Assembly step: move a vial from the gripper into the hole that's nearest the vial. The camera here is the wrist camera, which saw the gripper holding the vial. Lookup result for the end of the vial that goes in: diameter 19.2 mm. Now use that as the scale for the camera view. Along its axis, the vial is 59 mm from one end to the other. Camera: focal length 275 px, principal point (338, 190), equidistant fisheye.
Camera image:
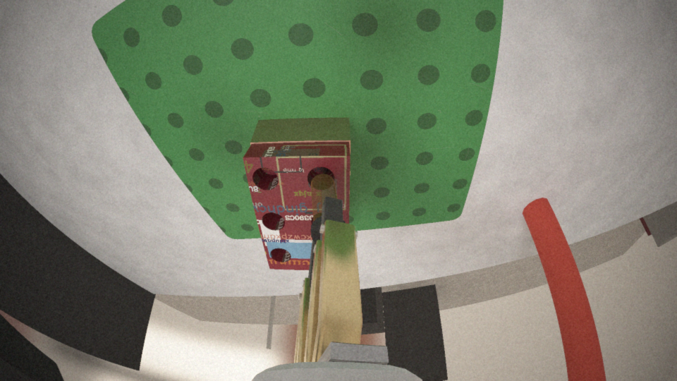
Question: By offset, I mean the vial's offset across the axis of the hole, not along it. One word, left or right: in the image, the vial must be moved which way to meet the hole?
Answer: left
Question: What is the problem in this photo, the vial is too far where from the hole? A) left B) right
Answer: B
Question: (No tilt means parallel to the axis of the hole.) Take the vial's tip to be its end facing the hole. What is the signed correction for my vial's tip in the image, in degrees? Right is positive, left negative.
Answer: 7°
